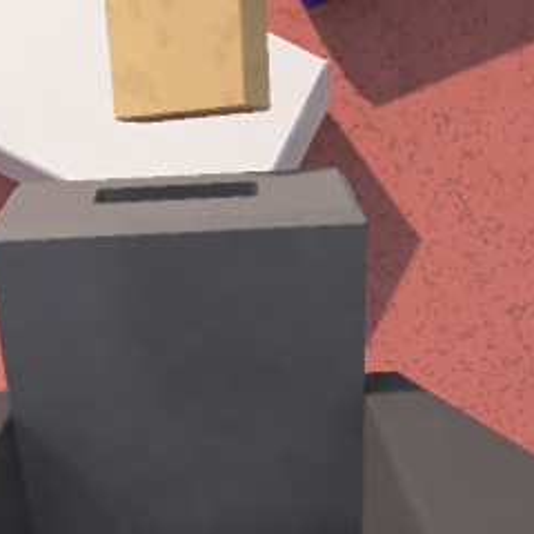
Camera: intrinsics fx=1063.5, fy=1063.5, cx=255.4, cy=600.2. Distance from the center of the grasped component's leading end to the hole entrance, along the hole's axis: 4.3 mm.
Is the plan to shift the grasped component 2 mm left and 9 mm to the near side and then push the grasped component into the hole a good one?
No. Swing the grasped component's tail end 14° to the near side, pivoting on its tip. Twist it 28° counterclockwise, as seen from its tail end. Then make that move, and slide it straight in.

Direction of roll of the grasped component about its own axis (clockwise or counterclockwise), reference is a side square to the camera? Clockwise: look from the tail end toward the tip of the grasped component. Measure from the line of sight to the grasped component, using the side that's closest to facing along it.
Clockwise
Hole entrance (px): (176, 192)
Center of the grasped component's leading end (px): (192, 116)
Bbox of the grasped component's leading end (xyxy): [113, 108, 272, 124]
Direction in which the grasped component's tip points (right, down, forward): [0.05, 0.94, 0.34]
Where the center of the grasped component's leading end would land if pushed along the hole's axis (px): (195, 167)
